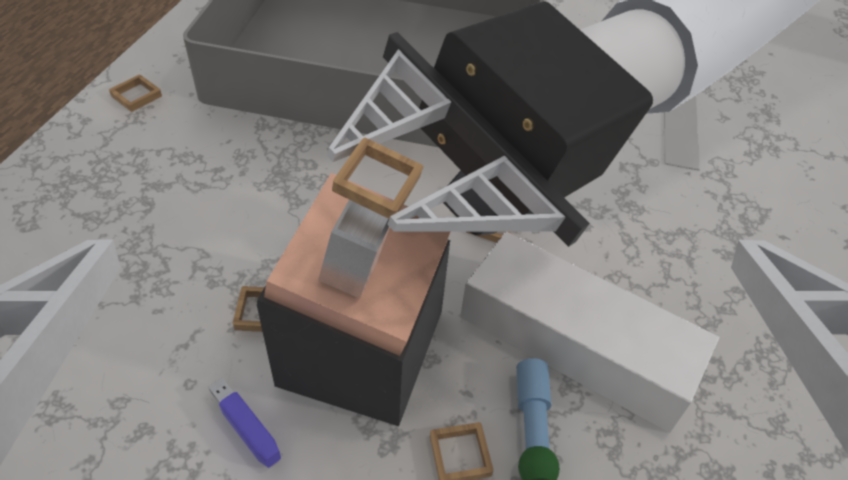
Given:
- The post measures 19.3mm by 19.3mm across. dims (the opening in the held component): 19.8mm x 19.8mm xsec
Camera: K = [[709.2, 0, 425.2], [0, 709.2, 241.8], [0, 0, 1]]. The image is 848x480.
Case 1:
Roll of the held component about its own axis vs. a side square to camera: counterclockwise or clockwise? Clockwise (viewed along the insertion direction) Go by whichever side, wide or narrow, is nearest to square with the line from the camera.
clockwise
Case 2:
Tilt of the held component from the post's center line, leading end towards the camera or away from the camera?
away
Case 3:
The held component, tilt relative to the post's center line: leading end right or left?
right
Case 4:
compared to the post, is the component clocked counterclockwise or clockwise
clockwise
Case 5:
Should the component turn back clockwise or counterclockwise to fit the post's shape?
counterclockwise
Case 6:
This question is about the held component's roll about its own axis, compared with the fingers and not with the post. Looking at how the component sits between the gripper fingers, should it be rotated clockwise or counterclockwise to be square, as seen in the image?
Clockwise
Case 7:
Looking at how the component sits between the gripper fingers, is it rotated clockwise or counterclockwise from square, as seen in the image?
Counterclockwise
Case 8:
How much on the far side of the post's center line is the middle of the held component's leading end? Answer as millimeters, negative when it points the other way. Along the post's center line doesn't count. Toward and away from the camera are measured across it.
4.7
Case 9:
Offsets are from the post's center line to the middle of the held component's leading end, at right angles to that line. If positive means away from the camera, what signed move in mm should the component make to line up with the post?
-4.7 mm
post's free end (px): (363, 222)
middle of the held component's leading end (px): (377, 183)
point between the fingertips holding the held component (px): (360, 188)
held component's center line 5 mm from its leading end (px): (379, 174)
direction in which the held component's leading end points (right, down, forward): [-0.21, 0.56, 0.81]
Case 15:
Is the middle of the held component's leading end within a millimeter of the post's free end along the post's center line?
no
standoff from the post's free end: 19.1 mm
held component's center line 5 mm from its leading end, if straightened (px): (379, 174)
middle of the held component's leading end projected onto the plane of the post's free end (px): (367, 213)
